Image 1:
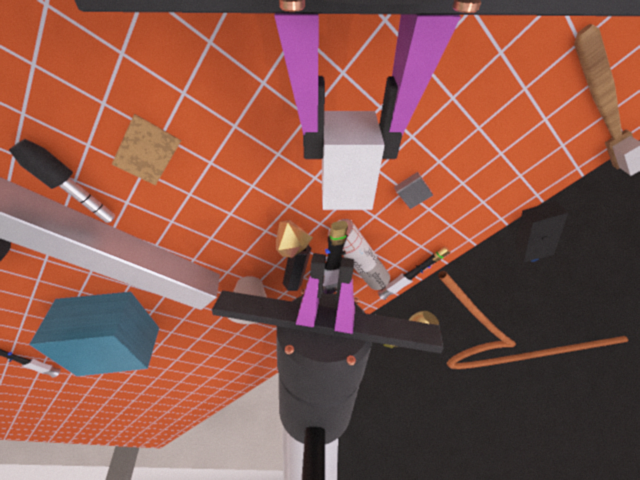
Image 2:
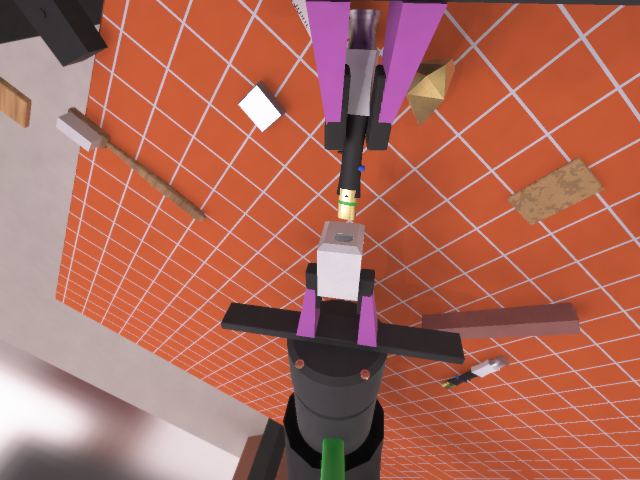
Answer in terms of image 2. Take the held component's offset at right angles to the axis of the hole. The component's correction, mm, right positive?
-0.8 mm
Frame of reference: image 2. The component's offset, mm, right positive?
0.8 mm
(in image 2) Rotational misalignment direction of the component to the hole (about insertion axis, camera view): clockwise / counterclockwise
clockwise
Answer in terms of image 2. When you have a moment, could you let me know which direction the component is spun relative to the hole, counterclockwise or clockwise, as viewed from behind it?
Clockwise
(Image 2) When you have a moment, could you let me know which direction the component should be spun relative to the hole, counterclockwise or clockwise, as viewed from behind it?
Counterclockwise
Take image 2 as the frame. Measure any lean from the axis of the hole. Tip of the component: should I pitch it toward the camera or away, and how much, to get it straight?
Away, 9°
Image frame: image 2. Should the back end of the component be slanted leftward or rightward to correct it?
It should be slanted leftward.
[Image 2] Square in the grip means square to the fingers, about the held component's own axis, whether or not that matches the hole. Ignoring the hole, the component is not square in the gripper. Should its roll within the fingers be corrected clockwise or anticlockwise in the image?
Anticlockwise
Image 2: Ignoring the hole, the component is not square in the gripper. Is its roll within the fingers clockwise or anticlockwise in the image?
Clockwise
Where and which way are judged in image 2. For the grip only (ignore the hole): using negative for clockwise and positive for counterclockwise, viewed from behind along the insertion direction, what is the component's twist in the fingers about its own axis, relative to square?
-23°
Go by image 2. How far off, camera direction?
2.4 mm too close to the camera.
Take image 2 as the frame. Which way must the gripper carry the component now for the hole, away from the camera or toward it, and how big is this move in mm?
Away from the camera, 2.4 mm.
